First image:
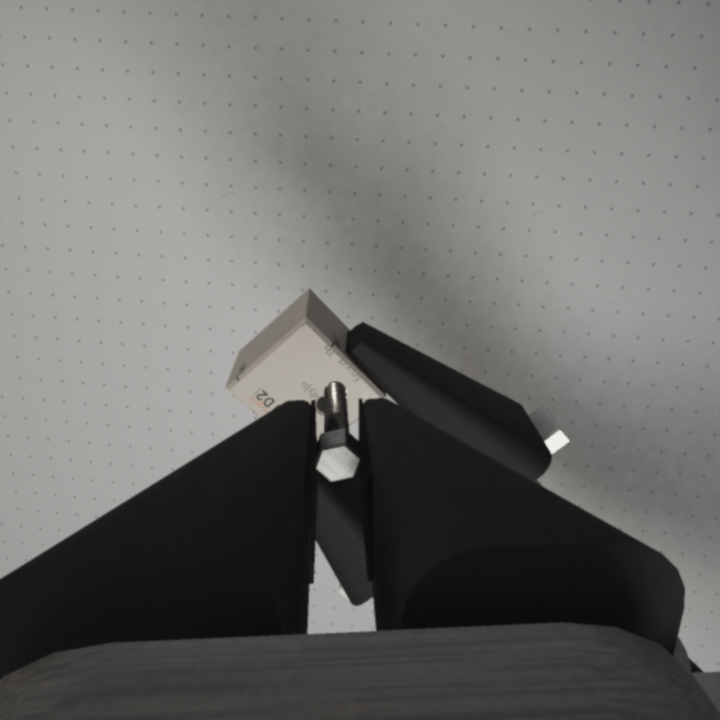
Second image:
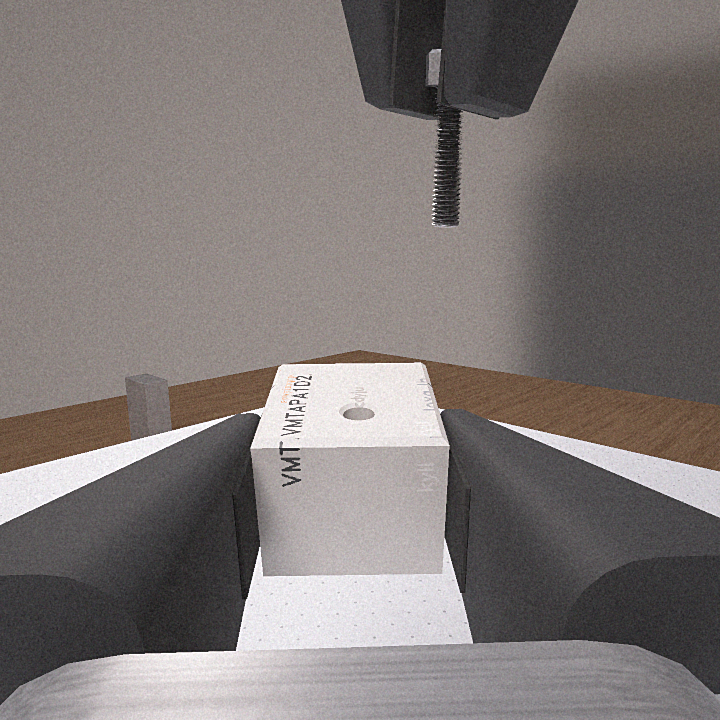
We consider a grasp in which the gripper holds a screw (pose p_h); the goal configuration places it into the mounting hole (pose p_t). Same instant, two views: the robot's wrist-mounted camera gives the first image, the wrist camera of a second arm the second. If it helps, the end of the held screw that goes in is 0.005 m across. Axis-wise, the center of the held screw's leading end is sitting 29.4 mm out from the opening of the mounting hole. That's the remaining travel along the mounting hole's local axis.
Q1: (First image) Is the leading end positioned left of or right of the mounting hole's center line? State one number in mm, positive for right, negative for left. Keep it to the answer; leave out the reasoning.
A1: 2.3

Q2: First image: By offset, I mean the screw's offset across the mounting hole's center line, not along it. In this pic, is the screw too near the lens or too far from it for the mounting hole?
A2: Too near

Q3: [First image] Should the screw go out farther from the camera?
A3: Yes

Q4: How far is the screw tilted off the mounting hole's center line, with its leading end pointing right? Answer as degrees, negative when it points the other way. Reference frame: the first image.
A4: -0.7

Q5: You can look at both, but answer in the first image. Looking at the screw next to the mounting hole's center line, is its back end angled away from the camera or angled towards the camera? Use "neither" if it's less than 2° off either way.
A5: neither

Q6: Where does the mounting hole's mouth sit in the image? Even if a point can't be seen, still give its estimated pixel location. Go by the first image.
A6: [326, 405]

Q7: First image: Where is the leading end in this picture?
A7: [335, 390]

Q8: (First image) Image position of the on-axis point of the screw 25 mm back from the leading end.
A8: [337, 457]

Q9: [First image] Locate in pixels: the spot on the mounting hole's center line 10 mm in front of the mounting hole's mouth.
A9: [325, 424]

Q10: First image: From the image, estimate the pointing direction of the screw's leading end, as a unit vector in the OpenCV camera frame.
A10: [-0.06, -0.44, 0.90]

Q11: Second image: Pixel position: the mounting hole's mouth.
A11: [358, 411]

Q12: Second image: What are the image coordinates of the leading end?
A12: [445, 225]

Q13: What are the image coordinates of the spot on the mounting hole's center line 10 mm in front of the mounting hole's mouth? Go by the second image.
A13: [358, 357]

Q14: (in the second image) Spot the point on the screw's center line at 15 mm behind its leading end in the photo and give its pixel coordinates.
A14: [449, 132]

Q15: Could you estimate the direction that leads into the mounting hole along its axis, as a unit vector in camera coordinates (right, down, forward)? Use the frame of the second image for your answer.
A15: [0.01, 0.93, 0.37]

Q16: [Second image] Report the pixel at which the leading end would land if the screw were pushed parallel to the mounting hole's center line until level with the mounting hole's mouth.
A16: [438, 378]

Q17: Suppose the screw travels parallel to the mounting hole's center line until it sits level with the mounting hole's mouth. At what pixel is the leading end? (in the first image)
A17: [334, 339]

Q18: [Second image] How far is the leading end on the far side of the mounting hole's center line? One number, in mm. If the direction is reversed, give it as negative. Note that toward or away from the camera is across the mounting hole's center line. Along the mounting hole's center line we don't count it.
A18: 14.5

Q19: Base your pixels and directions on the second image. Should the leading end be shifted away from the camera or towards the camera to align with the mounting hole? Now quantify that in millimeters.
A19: Towards, 14.5 mm
